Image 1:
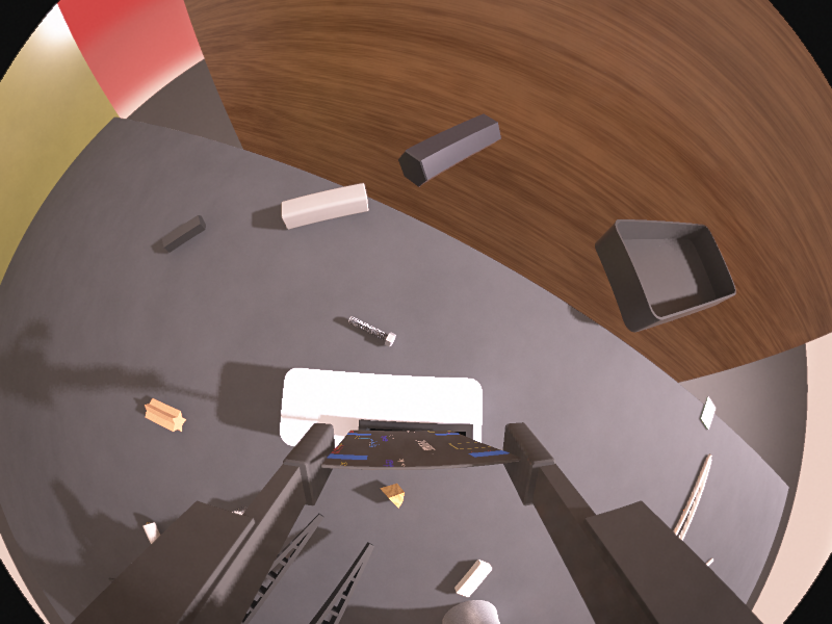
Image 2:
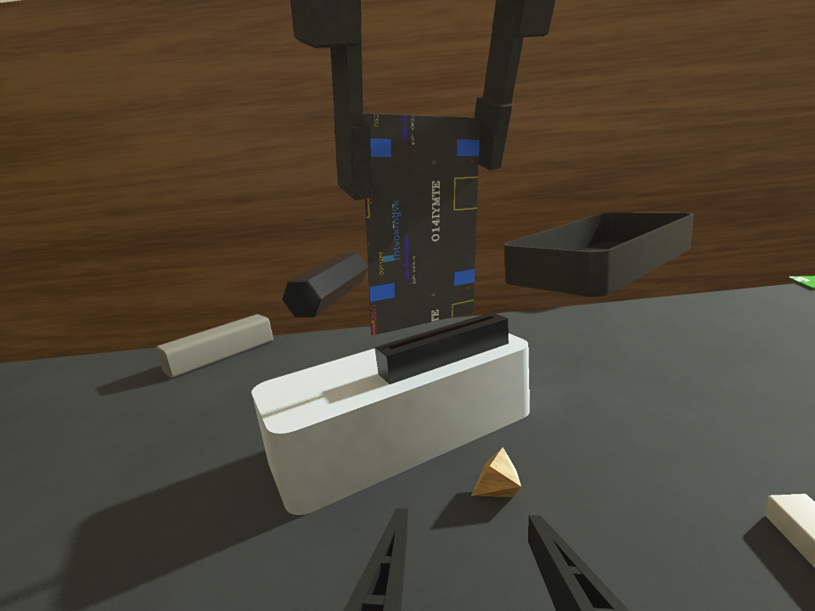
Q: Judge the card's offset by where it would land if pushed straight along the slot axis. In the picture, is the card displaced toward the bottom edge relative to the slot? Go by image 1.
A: No
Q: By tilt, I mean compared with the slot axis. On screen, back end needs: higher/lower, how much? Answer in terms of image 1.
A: Higher, 3°
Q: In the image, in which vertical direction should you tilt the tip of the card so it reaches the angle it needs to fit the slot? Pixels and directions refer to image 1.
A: Down
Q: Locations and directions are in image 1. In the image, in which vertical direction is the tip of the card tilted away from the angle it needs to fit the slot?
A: Up
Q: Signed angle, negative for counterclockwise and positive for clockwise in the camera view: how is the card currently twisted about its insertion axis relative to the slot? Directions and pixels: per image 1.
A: -2°
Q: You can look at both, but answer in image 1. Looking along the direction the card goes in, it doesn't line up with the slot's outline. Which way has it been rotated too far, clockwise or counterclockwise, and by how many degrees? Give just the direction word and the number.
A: counterclockwise 2
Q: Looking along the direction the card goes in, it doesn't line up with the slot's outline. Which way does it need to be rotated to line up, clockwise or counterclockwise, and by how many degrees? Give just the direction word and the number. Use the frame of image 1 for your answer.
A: clockwise 2
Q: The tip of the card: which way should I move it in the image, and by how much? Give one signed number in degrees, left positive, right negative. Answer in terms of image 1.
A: -4°
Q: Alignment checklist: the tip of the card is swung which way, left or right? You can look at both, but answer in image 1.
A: left
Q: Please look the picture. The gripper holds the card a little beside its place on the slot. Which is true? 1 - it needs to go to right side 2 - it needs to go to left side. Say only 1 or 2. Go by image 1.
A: 1
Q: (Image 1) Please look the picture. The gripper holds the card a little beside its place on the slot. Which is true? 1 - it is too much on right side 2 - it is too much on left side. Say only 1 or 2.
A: 2
